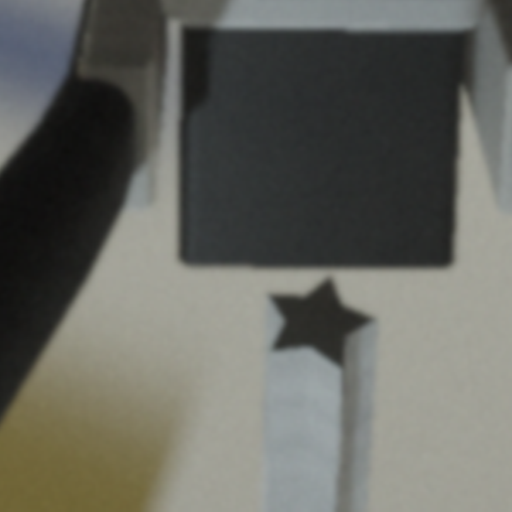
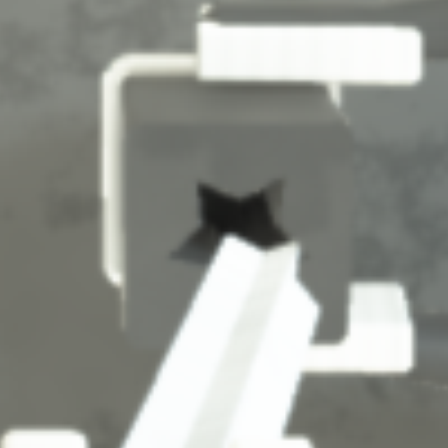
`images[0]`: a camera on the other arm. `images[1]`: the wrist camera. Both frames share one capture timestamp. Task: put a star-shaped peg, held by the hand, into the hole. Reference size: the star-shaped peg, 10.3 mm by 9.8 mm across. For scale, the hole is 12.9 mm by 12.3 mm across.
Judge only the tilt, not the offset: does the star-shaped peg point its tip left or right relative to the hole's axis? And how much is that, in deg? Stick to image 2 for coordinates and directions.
13° right

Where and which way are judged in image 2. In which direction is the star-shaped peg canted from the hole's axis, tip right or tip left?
Right
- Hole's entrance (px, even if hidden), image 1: (310, 196)
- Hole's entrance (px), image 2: (238, 237)
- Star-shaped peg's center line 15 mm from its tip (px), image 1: (312, 442)
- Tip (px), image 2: (261, 285)

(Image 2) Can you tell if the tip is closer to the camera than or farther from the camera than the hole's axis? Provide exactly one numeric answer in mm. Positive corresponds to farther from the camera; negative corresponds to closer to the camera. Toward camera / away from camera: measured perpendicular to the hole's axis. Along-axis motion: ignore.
1.1

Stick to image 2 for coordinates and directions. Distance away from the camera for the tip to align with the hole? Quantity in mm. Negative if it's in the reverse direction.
-1.1
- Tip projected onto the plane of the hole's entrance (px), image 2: (249, 245)
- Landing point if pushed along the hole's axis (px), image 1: (320, 202)
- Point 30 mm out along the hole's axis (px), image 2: (272, 357)
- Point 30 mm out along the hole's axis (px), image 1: (301, 505)
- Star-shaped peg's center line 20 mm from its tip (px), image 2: (226, 373)
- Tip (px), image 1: (317, 320)
